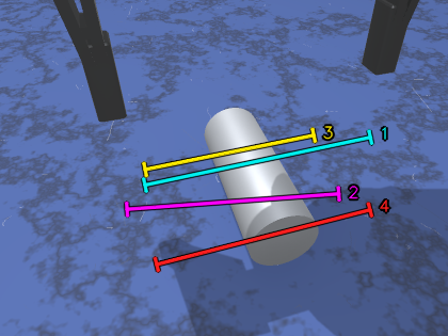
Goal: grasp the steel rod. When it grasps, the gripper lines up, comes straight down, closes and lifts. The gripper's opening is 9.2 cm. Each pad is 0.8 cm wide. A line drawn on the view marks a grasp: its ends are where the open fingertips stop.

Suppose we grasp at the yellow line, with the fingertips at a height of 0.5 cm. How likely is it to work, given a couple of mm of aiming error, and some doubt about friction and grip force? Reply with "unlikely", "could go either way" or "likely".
likely
